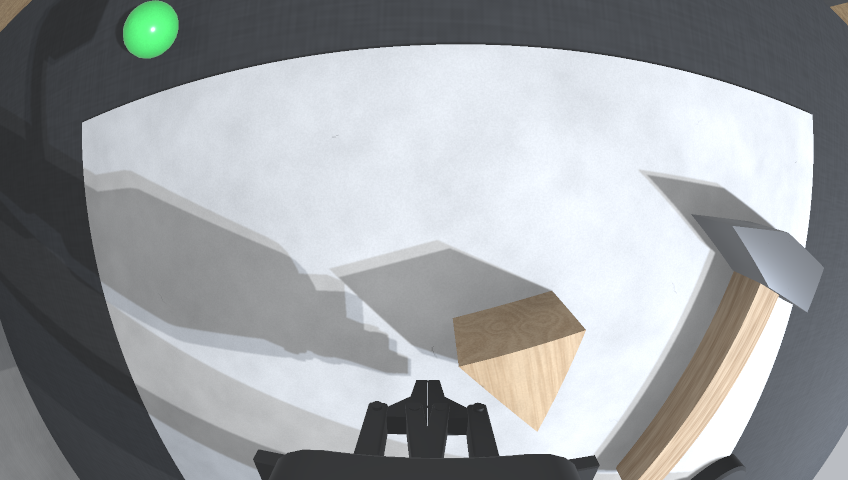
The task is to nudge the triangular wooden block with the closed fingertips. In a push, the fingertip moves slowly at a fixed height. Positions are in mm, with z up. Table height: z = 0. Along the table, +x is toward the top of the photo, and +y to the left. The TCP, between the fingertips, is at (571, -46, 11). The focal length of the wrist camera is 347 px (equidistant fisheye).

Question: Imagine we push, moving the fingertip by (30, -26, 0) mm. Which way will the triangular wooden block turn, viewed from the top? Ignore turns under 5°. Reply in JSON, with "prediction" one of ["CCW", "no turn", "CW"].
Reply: {"prediction": "CW"}
